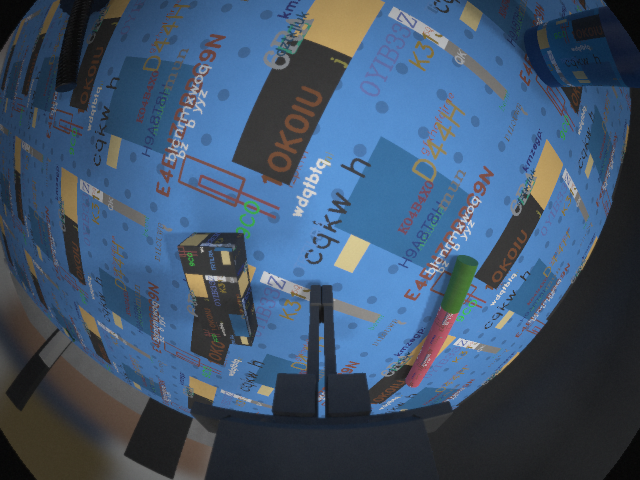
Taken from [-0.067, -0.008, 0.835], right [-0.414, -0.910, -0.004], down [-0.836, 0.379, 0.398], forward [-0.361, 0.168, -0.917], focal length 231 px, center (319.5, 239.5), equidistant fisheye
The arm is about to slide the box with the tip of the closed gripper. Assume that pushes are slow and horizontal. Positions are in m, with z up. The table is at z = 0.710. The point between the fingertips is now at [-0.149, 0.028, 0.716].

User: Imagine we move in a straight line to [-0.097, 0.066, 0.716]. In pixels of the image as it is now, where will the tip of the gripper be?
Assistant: [229, 249]

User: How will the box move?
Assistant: It slides, and turns counterclockwise by about 20° (seen from above).

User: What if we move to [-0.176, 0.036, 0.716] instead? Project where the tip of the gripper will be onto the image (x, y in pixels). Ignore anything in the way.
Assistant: [326, 325]

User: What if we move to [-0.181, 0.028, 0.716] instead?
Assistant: [340, 326]
